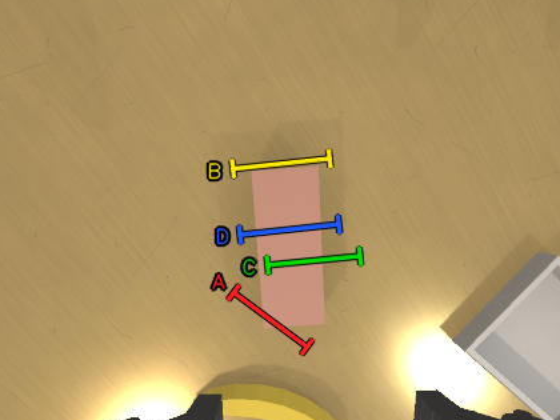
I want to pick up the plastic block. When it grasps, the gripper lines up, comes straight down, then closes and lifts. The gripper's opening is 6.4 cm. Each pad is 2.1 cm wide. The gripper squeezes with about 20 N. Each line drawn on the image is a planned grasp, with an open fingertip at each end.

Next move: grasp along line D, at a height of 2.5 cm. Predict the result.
It's held firmly, and lifts cleanly.
